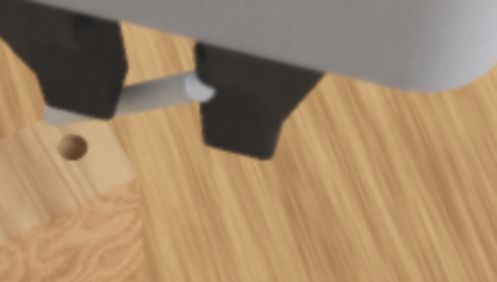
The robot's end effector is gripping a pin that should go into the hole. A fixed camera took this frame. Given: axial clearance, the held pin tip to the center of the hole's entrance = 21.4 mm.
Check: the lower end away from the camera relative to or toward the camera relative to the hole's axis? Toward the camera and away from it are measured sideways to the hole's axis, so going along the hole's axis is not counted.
toward
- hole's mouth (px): (72, 147)

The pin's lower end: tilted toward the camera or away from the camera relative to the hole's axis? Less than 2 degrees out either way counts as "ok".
away

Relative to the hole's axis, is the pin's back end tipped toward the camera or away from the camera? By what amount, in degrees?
toward, 31 degrees

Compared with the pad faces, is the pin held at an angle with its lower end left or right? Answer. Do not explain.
left

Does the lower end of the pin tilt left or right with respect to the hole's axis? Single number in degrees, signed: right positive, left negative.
-17

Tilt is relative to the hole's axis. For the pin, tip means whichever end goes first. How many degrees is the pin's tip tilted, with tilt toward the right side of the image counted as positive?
-17°
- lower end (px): (55, 114)
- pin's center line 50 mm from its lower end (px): (153, 94)
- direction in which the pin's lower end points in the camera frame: [-0.39, -0.08, 0.92]
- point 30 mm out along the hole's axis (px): (62, 54)
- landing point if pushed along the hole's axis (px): (63, 177)
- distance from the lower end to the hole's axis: 6.5 mm
